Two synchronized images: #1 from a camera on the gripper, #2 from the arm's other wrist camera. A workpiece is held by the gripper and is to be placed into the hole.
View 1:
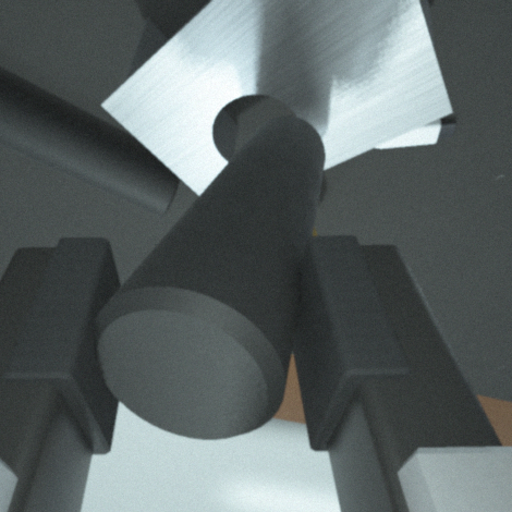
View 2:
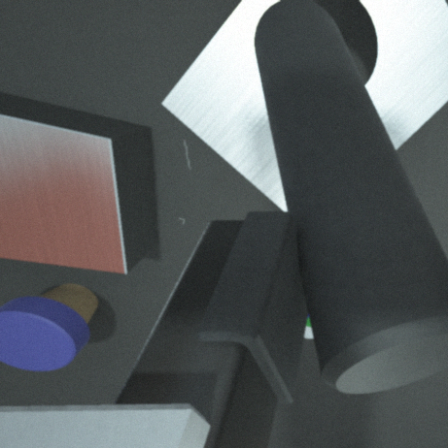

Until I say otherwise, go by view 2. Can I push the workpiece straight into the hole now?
No. Tilt the workpiece's rear end 8.1° left and 26.8° up in the image, pivoting on its tip. Shift the workpiece 11.3 mm right. Then push it straight in.
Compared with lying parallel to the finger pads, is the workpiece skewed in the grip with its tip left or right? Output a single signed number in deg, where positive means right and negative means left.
-16.0
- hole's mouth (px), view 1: (255,137)
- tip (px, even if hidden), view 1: (284,159)
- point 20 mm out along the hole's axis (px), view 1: (250,177)
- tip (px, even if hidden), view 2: (299,48)
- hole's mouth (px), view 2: (332,46)
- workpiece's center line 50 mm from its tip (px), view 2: (331,143)
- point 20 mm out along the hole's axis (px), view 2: (334,41)
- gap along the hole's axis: 11.2 mm
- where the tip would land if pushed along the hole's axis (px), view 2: (300,51)
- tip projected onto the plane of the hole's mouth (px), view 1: (286,137)
